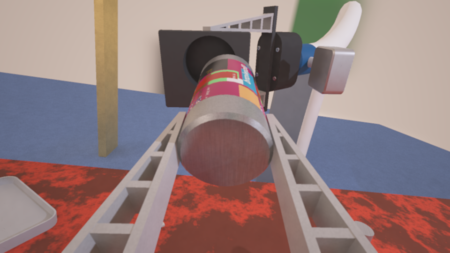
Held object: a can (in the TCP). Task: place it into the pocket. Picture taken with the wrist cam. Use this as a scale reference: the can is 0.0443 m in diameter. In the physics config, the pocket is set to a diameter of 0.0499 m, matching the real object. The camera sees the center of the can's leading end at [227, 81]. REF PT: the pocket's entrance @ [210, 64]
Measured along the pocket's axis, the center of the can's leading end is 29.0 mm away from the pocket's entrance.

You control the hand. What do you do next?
Tilt the can's rear end 3° right and 9° up in the image, pivoting on its leading end. Shift the can 15.0 mm left and 9.1 mm up in the image. Then slide it straight in.
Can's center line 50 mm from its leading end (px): [226, 111]
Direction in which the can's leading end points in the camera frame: [0.01, -0.55, 0.83]
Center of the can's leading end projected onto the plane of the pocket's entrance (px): [226, 74]
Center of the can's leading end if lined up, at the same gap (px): [208, 70]
